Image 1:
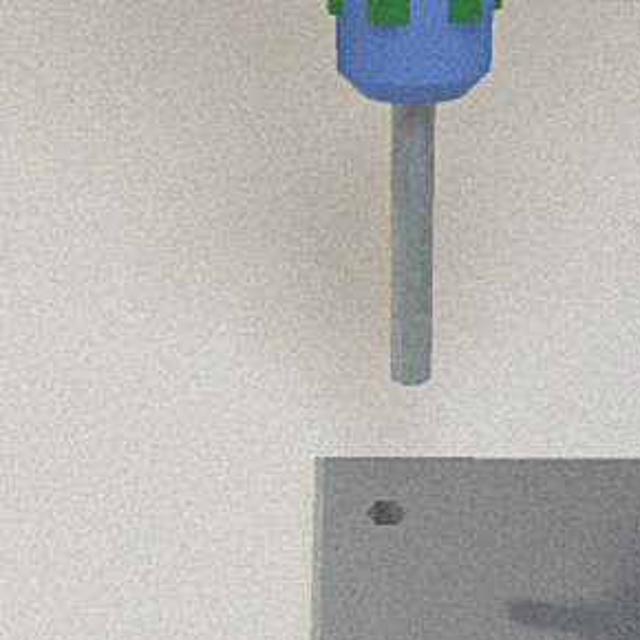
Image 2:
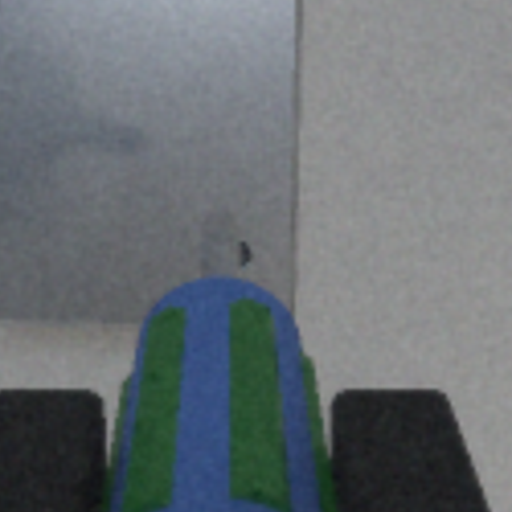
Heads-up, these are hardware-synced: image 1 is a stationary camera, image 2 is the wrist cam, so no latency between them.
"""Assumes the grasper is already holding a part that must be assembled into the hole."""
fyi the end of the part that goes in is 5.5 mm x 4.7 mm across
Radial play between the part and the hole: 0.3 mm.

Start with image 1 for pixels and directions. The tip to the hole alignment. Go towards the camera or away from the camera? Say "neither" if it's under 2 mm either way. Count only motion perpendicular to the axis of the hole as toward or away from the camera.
Away
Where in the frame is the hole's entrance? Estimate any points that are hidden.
(386, 513)
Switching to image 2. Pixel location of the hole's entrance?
(236, 255)
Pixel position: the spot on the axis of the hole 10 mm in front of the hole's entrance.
(236, 260)
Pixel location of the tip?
(220, 224)
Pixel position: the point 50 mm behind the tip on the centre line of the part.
(219, 389)
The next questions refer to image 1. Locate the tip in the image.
(411, 379)
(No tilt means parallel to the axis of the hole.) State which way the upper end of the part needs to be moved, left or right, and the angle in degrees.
Right, 2 degrees
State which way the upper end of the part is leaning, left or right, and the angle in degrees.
Left, 2 degrees
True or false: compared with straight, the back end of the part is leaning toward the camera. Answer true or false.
false
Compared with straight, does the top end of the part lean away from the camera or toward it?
away
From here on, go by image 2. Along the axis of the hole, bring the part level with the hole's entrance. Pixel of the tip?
(223, 213)
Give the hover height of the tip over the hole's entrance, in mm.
32 mm
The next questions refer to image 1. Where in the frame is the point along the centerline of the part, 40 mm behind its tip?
(413, 79)
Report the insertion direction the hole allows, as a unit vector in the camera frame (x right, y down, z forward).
[0.00, 0.75, 0.67]
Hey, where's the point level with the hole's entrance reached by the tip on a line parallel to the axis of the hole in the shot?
(404, 548)
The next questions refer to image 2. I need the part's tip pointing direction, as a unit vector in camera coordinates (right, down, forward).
[-0.01, -0.31, 0.95]
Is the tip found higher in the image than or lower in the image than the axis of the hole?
Higher
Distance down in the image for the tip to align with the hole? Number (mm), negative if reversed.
7
